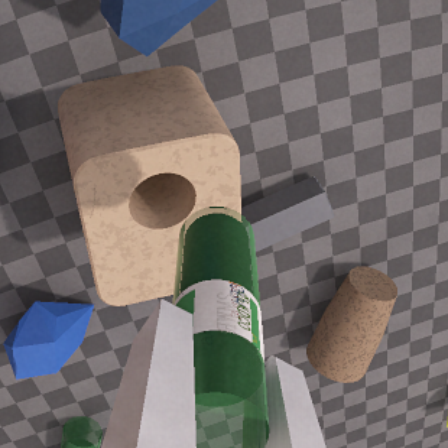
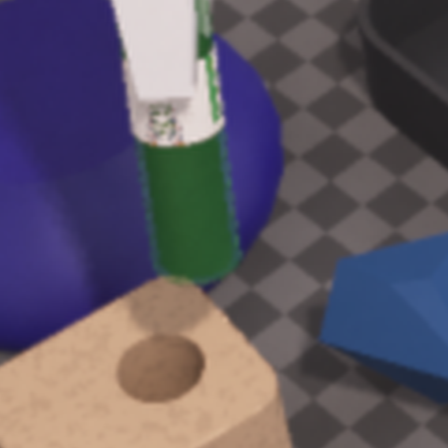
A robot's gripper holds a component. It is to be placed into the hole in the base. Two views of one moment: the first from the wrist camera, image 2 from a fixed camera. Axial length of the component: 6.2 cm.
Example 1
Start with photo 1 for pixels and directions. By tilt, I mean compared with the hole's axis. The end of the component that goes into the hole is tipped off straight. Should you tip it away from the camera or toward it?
toward
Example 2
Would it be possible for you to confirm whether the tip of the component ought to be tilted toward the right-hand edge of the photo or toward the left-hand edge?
It ought to be tilted toward the left-hand edge.
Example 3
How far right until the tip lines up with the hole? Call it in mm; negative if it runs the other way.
-8.7
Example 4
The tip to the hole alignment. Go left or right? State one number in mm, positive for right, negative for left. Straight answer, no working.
-8.7
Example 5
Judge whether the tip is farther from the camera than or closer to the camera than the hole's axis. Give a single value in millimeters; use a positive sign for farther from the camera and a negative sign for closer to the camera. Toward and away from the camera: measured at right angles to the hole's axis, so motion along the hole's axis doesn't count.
-8.3
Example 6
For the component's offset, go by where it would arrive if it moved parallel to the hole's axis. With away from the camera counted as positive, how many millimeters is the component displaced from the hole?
-8.3 mm
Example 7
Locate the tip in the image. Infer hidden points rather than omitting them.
(216, 237)
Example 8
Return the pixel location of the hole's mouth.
(162, 201)
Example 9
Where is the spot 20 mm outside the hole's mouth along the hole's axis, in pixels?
(180, 248)
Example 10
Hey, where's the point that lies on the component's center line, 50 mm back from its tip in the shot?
(215, 383)
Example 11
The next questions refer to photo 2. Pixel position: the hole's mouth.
(160, 368)
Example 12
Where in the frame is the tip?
(197, 265)
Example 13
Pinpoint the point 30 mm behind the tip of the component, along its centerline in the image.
(178, 128)
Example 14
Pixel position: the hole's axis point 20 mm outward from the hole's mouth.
(144, 305)
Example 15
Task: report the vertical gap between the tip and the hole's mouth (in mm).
30.6 mm
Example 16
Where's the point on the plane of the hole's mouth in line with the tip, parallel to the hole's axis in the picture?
(220, 362)
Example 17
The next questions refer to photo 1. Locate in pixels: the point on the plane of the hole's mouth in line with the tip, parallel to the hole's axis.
(184, 164)
